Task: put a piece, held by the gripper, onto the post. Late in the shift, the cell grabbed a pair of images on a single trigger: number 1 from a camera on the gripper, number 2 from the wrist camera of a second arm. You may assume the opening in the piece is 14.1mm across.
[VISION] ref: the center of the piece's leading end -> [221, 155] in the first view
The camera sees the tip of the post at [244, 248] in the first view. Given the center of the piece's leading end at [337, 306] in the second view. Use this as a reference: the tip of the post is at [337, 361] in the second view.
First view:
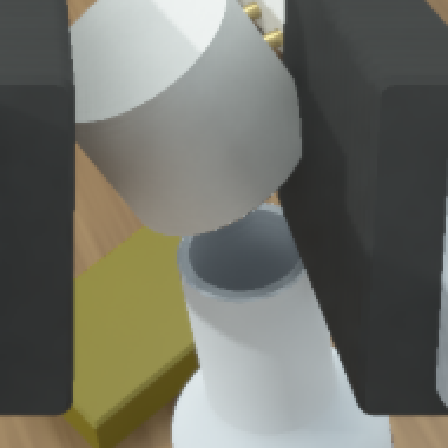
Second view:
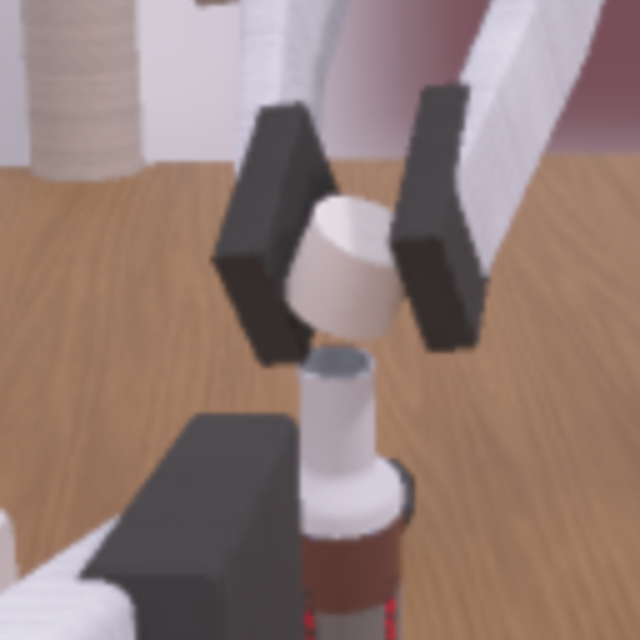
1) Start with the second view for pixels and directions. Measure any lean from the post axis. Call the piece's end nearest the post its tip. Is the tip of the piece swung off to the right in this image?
No.
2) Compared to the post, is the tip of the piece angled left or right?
Left.
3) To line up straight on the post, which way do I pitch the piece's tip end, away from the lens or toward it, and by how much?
Toward the lens, 7°
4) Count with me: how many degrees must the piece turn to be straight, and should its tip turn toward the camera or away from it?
7 degrees, toward the camera.
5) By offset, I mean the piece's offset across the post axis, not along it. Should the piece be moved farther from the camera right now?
Yes
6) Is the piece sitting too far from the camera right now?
No
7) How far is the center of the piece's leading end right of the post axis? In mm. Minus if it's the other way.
0.2
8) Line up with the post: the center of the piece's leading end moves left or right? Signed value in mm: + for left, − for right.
0.2
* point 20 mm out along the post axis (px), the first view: [212, 80]
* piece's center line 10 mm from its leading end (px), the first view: [163, 80]
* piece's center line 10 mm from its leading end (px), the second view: [358, 257]
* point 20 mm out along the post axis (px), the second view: [335, 250]
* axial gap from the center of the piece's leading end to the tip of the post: 10.7 mm
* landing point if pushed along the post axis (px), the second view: [338, 364]
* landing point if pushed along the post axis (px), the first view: [238, 242]
